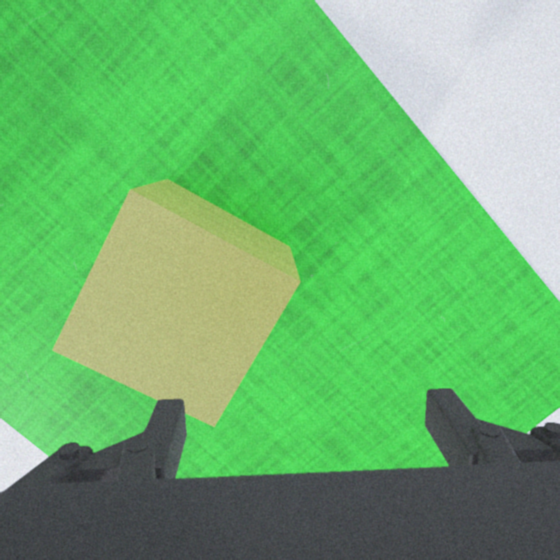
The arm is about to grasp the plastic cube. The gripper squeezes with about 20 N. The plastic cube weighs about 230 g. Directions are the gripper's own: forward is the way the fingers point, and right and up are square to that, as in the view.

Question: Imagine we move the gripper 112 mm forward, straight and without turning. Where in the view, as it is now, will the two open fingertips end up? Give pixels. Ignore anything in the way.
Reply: [219, 298] and [352, 294]

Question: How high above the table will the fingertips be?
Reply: -8 mm

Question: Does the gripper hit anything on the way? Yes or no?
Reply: Yes
